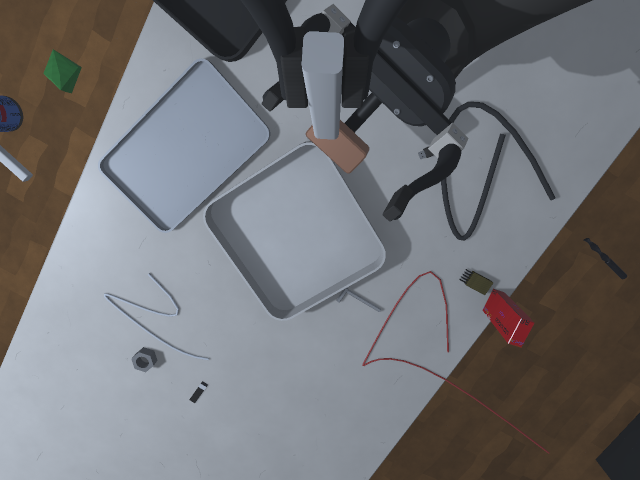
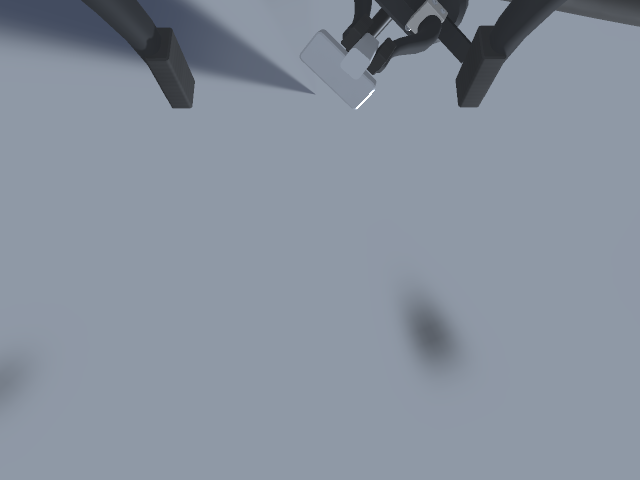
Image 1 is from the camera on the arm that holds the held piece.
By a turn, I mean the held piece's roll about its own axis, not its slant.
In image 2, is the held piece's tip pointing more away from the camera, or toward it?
toward
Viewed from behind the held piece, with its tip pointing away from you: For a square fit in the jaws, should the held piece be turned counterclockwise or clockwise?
counterclockwise
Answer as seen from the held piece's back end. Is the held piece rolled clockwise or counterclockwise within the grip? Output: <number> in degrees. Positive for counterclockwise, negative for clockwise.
-4
